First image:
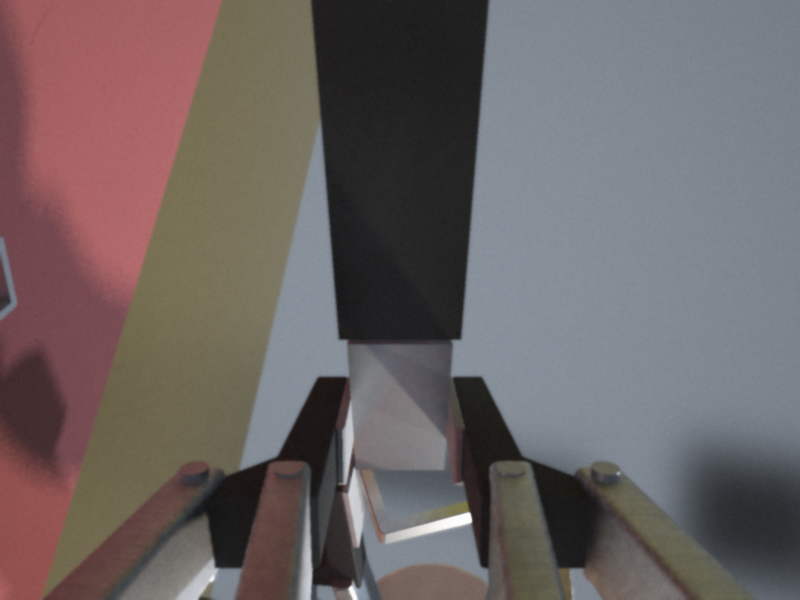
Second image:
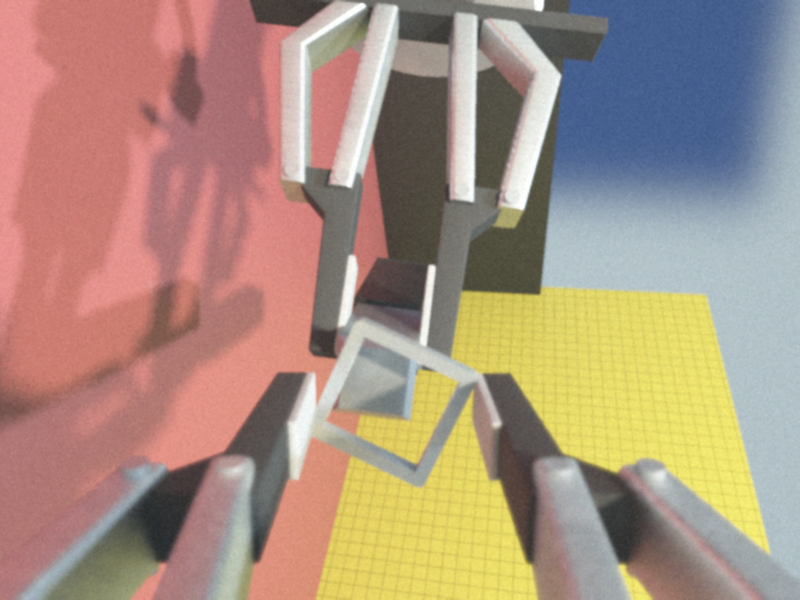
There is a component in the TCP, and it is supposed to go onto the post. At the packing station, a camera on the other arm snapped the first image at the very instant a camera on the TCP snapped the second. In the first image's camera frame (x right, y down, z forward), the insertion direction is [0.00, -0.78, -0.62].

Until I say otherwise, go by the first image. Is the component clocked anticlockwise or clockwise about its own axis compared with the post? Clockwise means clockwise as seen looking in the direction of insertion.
Clockwise
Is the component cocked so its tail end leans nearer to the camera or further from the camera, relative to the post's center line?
Nearer
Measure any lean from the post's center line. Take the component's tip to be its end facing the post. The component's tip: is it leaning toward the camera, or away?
away
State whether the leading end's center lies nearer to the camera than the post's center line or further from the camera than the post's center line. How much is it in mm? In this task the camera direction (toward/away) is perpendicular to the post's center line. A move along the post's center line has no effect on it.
0.0 mm
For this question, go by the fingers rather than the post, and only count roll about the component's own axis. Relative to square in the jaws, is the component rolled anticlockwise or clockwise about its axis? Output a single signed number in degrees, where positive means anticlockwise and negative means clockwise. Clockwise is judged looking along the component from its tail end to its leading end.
-24
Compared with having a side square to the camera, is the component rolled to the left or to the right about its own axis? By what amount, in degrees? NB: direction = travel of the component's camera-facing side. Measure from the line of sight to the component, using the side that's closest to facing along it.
25° right
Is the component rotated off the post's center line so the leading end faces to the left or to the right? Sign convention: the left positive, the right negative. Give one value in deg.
-3
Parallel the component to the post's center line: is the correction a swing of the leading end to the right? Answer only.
No
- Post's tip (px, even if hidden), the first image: [400, 440]
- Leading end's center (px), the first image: [420, 470]
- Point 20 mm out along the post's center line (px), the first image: [400, 486]
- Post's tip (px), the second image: [374, 380]
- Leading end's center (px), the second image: [392, 399]
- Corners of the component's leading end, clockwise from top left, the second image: [360, 314], [479, 371], [423, 481], [308, 426]
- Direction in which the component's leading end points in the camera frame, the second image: [0.10, -0.17, 0.98]
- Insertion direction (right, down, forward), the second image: [0.05, -0.20, 0.98]
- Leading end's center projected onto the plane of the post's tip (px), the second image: [394, 382]
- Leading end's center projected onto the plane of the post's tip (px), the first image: [421, 440]
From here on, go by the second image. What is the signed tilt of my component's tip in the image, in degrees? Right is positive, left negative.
4°
